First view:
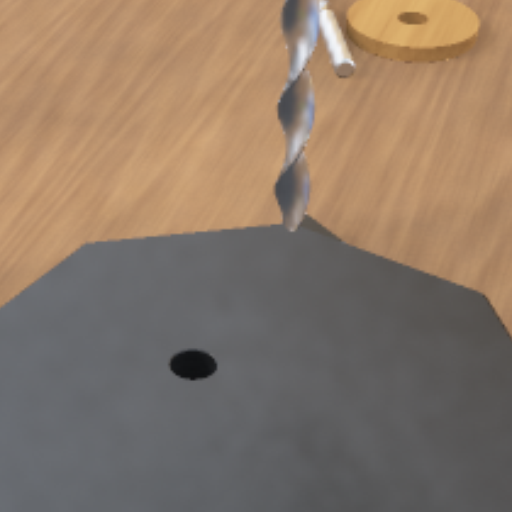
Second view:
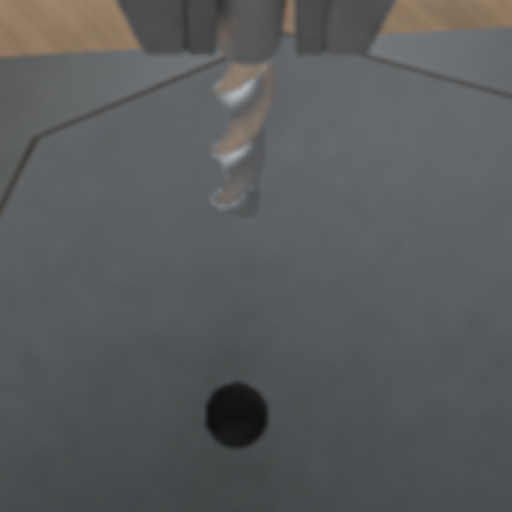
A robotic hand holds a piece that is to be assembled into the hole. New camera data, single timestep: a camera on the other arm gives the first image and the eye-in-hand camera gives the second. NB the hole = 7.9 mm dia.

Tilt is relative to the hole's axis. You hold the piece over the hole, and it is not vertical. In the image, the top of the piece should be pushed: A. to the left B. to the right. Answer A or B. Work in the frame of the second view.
A
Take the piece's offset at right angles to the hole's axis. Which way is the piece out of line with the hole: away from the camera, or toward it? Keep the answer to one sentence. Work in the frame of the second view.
It is out of line away from the camera.
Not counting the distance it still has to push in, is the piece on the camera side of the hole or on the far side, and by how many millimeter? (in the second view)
On the far side, 17.4 mm.
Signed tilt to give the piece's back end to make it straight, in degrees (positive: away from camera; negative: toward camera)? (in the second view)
+5°
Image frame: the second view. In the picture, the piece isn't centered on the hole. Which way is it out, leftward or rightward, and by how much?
Rightward, 0.8 mm
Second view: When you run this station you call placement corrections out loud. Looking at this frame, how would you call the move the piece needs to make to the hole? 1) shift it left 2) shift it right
1
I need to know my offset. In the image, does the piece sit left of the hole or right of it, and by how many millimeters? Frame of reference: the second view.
Right of it, 0.8 mm
